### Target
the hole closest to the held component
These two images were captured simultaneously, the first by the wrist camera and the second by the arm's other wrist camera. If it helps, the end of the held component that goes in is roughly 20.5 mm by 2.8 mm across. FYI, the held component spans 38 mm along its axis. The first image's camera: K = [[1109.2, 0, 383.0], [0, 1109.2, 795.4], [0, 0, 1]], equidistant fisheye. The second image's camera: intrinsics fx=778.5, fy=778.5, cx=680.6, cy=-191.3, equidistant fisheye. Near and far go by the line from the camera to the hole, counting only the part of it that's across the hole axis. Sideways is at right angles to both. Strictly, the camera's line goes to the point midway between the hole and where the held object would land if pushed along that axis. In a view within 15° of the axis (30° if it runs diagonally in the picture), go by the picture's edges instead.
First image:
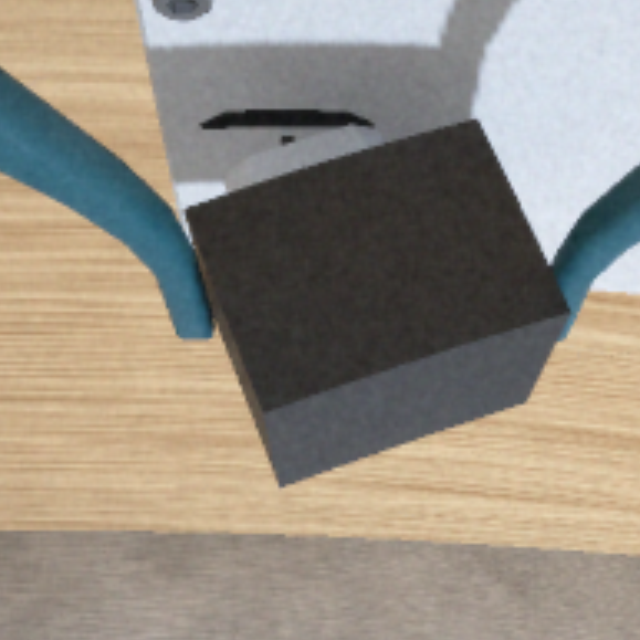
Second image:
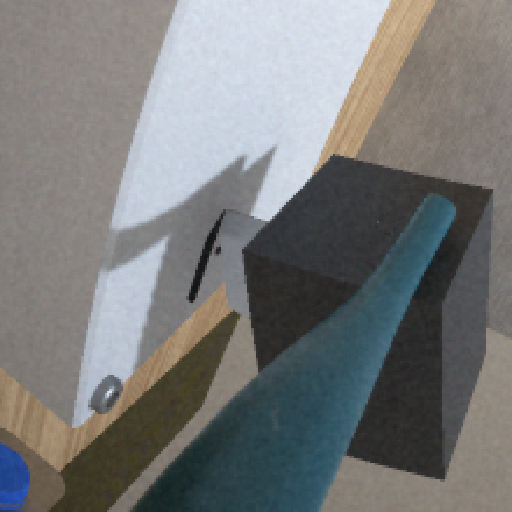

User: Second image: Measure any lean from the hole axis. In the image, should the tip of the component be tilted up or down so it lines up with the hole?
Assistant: up
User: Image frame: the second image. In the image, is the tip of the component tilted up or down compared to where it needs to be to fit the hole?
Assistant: down
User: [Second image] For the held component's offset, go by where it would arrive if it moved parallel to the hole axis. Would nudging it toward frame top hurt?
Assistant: Yes
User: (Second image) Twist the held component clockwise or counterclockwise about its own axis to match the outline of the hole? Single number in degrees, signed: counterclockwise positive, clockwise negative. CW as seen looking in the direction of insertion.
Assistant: -2
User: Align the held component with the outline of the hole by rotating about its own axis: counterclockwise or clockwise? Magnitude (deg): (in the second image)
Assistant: 2 degrees clockwise
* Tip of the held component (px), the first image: x=299, y=145
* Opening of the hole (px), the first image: x=287, y=119
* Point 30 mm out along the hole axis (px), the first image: x=280, y=330
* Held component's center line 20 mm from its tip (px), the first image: x=356, y=276
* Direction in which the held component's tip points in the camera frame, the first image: [-0.36, -0.93, -0.03]
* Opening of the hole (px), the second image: x=203, y=262
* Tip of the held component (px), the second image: x=227, y=267
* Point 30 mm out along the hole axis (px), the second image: x=375, y=370
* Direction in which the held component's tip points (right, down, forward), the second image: [-0.99, -0.13, -0.02]
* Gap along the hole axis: 3.6 mm
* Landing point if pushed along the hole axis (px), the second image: x=208, y=253
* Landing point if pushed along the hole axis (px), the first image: x=300, y=122
